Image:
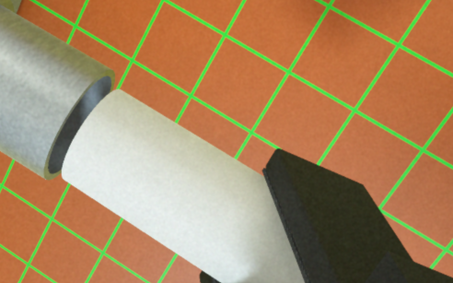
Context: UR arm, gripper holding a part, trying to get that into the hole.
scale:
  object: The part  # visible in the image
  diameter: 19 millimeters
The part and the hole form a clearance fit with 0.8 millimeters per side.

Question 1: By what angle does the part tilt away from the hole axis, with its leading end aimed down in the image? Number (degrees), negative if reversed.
-1

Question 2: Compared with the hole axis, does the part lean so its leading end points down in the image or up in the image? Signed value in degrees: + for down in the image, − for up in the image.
-1

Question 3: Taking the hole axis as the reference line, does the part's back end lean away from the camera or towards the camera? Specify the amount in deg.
towards, 3°

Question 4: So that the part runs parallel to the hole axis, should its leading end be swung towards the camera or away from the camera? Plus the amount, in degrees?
towards, 3°

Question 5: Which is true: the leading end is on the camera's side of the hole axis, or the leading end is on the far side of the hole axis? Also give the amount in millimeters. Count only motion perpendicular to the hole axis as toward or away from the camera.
camera's side, 1 mm

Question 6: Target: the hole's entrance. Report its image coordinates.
(80, 125)

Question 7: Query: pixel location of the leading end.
(93, 134)

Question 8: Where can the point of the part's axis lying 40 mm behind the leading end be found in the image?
(289, 258)

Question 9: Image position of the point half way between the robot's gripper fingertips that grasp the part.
(278, 231)

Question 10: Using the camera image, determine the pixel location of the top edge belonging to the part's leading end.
(121, 90)

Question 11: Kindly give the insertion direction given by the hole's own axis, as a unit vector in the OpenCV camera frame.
[-0.85, -0.50, 0.16]

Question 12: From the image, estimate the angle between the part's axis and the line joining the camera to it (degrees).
75°

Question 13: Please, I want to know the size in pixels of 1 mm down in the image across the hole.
5.5

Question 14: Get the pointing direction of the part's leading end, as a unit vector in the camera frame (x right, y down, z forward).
[-0.83, -0.51, 0.21]

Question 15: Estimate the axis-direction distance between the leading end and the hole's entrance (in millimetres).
3 mm

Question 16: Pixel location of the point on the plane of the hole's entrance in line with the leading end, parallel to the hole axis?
(78, 126)
